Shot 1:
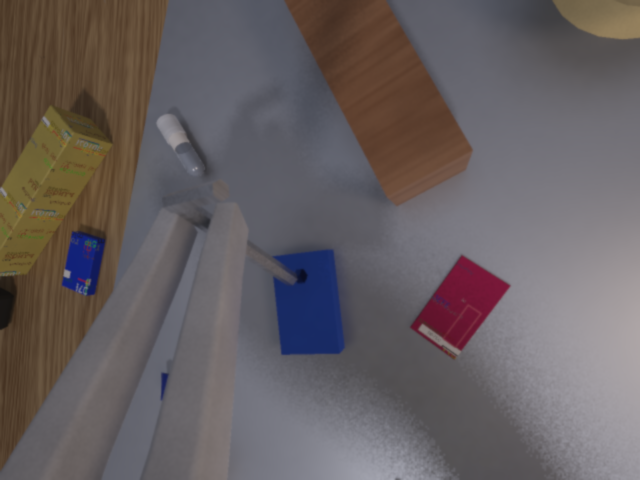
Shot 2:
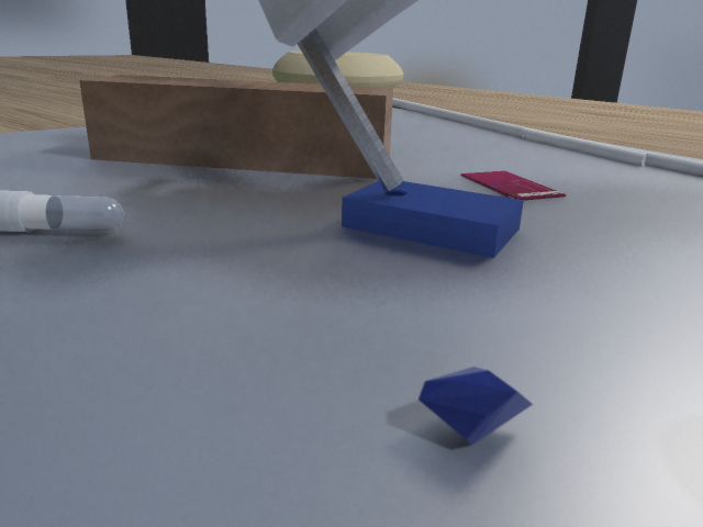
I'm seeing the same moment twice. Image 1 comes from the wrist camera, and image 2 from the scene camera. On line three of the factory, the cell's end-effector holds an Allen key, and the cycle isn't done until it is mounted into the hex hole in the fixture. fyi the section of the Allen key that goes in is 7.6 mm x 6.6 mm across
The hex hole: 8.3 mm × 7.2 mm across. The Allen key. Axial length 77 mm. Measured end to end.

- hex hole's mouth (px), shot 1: [299, 276]
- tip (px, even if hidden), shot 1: [292, 279]
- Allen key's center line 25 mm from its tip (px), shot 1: [260, 258]
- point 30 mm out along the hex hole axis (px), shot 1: [274, 281]
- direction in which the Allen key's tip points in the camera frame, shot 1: [0.54, 0.48, 0.70]
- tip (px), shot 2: [394, 187]
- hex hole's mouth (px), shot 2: [394, 192]
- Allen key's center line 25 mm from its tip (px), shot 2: [356, 122]
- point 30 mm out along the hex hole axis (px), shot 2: [400, 103]
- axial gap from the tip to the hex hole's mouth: 2.9 mm
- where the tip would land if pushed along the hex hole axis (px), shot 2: [394, 195]
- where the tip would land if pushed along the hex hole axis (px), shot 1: [294, 279]

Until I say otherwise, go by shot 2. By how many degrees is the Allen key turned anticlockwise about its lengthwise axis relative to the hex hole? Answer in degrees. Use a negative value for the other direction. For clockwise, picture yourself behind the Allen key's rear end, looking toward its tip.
-7

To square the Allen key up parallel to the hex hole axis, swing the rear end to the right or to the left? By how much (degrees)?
33° right

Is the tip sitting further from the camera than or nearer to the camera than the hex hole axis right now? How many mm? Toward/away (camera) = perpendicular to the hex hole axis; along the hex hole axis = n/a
3.6 mm nearer

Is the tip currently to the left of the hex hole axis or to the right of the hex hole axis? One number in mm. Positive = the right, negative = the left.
-0.1

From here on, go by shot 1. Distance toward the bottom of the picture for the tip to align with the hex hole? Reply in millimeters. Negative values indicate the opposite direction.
-0.9

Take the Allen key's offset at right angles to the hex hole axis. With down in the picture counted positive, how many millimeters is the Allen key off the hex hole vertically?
0.9 mm

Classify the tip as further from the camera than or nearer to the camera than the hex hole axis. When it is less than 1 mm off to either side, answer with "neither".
further

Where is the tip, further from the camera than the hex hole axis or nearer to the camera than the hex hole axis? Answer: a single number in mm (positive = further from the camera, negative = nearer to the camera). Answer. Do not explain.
3.5
